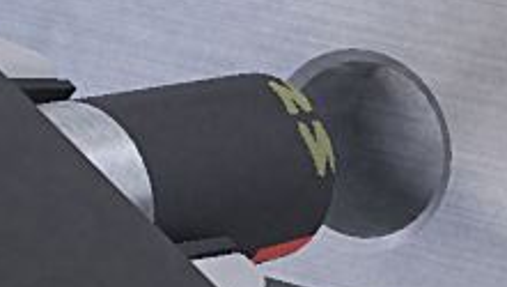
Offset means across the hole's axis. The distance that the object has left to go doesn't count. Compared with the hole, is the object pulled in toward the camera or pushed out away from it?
Pushed out
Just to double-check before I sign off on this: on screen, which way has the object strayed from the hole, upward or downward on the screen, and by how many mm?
Upward, 2 mm
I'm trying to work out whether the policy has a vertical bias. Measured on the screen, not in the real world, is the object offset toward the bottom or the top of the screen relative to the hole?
Top
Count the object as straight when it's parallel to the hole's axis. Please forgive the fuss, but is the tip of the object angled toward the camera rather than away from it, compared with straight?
Yes
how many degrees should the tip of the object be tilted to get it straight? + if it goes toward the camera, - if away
-11°
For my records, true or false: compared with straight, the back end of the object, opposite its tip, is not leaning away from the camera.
False
